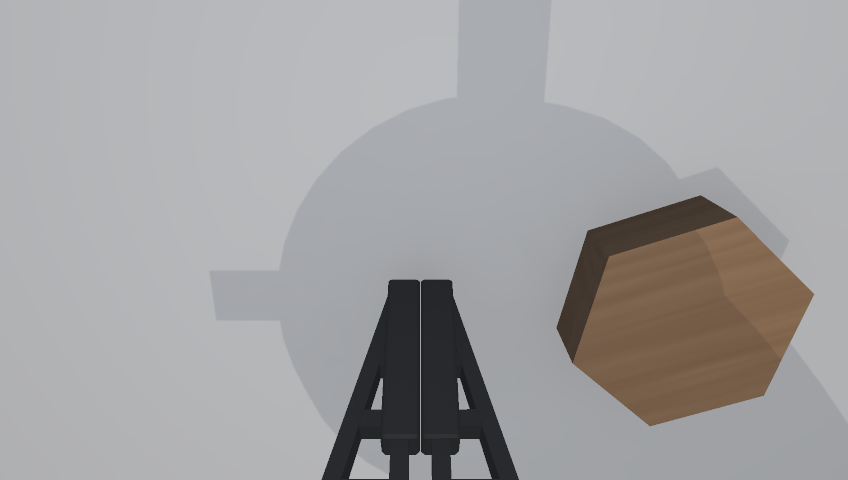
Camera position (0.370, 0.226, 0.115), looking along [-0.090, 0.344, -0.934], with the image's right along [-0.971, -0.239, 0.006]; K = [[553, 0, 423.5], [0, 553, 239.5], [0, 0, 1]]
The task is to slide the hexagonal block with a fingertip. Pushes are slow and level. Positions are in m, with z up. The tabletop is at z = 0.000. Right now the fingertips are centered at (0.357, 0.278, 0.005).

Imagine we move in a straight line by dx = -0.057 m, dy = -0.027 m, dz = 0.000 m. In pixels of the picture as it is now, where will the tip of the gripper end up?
(710, 235)

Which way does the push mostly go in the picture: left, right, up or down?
right

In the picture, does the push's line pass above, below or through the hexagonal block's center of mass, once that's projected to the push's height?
Above it

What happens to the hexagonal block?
It slides, and turns clockwise by about 40° (seen from above).

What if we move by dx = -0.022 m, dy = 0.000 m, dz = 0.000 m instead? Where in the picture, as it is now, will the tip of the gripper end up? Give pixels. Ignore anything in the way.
(515, 310)

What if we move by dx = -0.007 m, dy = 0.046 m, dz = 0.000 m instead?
(401, 457)

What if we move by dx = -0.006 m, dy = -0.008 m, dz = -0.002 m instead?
(453, 257)
